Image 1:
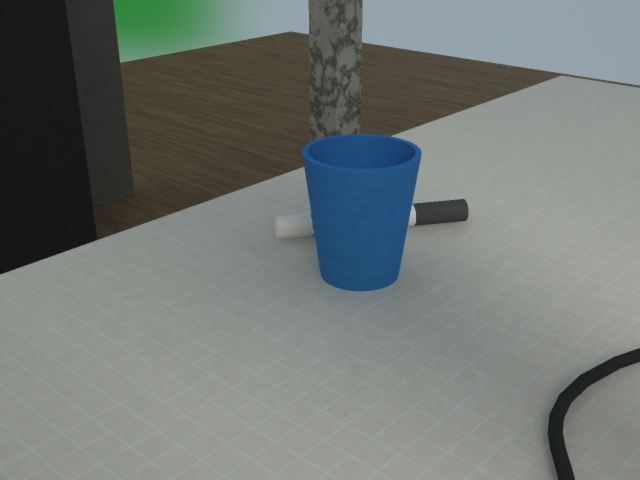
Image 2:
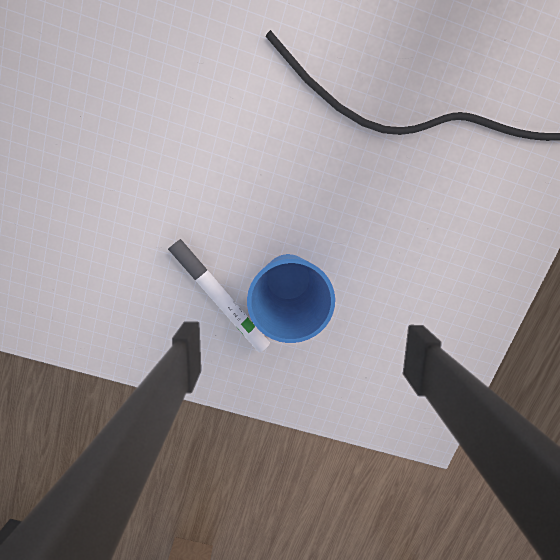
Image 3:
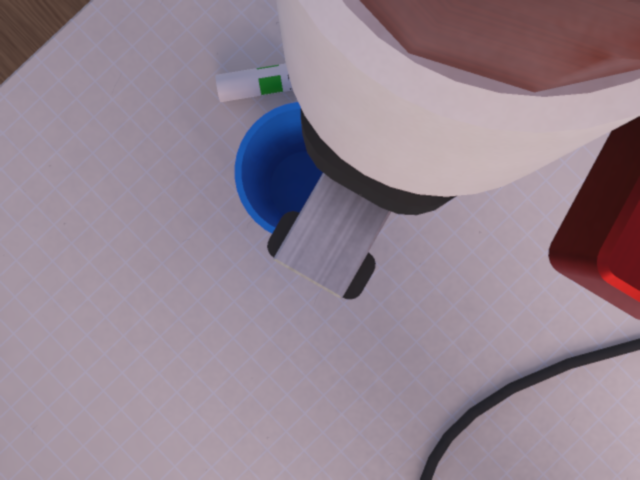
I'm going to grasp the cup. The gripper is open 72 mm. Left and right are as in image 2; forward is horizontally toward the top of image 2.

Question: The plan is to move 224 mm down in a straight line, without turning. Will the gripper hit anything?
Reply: No.
